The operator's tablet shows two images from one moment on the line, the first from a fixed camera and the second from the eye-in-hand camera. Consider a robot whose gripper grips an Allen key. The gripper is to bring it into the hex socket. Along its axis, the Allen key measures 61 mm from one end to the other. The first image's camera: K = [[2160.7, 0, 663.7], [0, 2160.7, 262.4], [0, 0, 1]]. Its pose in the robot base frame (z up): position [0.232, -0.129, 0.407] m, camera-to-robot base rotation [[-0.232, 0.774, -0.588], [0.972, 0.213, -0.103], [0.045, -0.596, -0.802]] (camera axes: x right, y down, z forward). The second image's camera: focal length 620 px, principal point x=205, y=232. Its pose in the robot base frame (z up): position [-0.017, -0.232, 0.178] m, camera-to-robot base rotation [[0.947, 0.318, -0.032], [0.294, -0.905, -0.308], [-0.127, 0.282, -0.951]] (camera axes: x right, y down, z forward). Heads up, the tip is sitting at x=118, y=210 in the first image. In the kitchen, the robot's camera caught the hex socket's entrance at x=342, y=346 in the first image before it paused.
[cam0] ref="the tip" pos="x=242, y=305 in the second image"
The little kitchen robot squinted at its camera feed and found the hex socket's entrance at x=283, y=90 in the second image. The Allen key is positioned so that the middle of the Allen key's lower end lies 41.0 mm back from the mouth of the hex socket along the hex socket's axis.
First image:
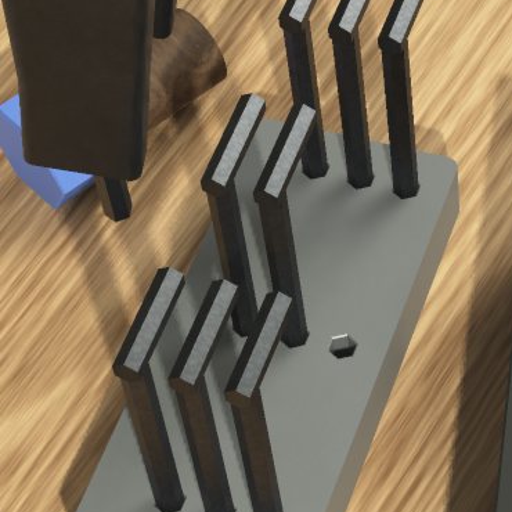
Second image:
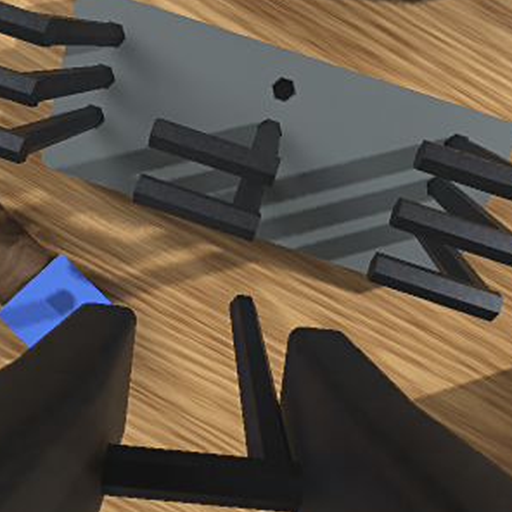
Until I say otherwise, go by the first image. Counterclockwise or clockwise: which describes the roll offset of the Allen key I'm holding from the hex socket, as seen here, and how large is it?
Counterclockwise, 11°.
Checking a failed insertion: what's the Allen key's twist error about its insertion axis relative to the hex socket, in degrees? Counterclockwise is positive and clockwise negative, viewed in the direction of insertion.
11°
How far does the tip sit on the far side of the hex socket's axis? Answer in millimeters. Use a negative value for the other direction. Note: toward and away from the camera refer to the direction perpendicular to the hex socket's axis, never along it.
15
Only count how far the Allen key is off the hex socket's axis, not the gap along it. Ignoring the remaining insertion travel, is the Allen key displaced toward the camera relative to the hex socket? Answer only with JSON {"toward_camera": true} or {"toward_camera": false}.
{"toward_camera": false}
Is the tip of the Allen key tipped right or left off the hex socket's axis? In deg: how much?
0°
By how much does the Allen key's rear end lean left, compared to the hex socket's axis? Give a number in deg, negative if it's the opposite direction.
0
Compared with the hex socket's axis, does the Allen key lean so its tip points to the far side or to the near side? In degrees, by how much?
Far side, 8°
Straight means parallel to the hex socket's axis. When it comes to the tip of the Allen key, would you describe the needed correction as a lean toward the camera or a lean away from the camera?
Toward
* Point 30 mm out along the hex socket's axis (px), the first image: x=331, y=264
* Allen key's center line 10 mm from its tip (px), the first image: x=111, y=185
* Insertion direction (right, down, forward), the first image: [-0.05, 0.60, 0.80]
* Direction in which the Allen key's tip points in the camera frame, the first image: [-0.08, 0.48, 0.87]
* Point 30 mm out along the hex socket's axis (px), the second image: x=282, y=99
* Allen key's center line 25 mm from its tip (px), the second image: x=252, y=359
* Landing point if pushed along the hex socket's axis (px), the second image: x=253, y=246
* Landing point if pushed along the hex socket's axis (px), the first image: x=148, y=326
